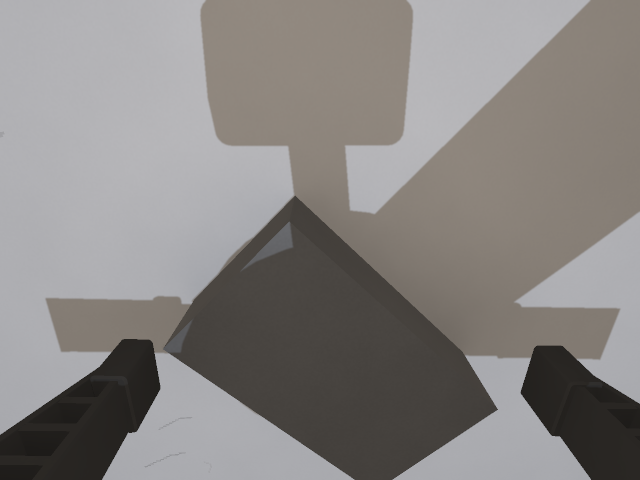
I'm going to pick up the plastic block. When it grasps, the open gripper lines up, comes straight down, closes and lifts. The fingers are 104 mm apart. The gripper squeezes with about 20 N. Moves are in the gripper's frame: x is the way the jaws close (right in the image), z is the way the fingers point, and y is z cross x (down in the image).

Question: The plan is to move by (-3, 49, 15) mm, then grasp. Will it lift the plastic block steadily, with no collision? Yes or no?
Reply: No
